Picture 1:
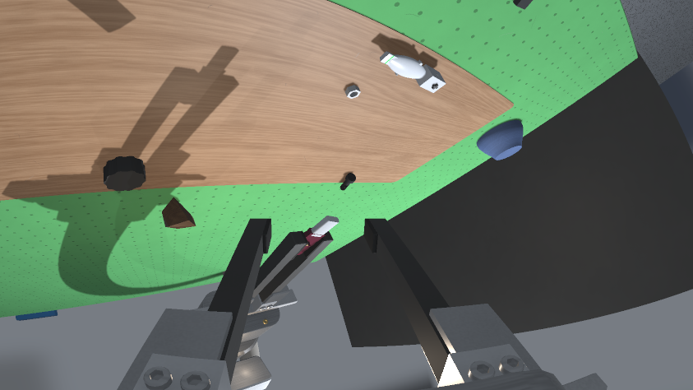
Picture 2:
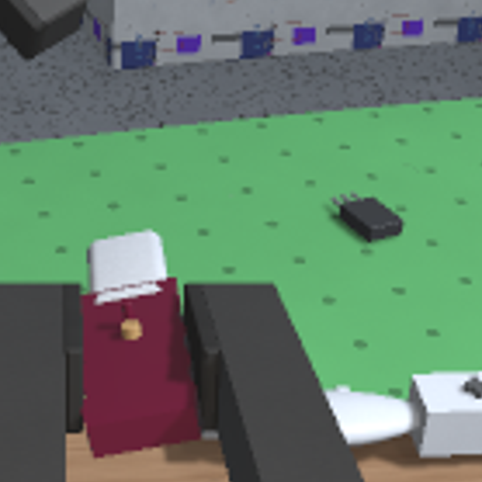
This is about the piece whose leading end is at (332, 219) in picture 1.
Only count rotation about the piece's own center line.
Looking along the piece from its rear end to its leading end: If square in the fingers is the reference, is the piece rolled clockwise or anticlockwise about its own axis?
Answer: Anticlockwise
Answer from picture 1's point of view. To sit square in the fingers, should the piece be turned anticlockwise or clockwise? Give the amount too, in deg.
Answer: 11.9° anticlockwise
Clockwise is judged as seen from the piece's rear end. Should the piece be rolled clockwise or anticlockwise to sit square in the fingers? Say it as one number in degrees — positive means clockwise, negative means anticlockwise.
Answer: 11.9
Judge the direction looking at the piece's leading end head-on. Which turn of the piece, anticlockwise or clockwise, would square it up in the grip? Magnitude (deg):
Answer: 11.9° anticlockwise
